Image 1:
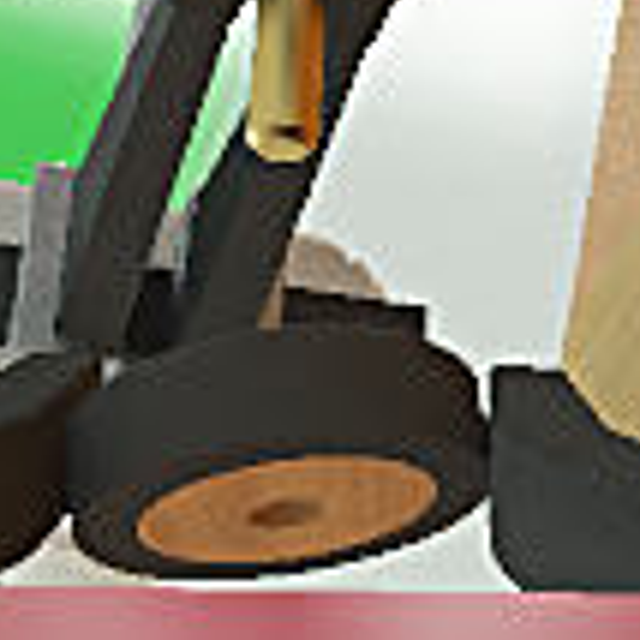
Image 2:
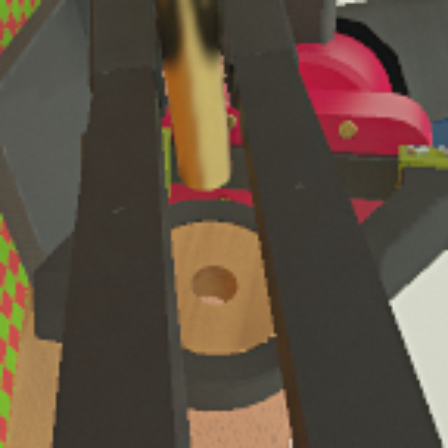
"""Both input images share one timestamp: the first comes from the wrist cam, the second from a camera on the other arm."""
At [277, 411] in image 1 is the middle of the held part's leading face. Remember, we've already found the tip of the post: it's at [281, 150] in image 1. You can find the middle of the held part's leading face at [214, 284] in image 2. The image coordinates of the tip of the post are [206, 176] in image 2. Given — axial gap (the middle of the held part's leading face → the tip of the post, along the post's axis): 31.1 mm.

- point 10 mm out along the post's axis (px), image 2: [211, 220]
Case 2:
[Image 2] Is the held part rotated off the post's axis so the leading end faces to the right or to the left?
right
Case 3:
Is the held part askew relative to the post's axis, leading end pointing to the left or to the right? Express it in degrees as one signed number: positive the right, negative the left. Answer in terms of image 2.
9
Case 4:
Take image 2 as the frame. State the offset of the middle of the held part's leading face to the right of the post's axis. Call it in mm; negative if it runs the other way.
-0.9
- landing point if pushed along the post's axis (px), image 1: [296, 137]
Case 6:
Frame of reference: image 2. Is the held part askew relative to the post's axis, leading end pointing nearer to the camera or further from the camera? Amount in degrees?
nearer, 7 deg
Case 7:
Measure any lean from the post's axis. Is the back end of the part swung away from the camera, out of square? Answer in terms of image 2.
Yes
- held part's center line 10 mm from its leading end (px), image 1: [288, 505]
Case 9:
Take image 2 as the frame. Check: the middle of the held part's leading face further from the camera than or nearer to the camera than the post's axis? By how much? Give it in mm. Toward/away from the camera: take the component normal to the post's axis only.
further, 3.6 mm
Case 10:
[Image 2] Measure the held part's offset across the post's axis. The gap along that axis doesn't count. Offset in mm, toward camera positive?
-3.6 mm
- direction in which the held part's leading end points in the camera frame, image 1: [-0.19, -0.88, 0.43]
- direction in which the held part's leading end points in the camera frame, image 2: [0.08, -0.77, -0.64]
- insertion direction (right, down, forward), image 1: [0.00, -0.92, 0.39]
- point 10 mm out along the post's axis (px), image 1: [275, 233]
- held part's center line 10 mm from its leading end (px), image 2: [209, 312]
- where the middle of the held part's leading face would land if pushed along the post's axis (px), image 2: [198, 161]
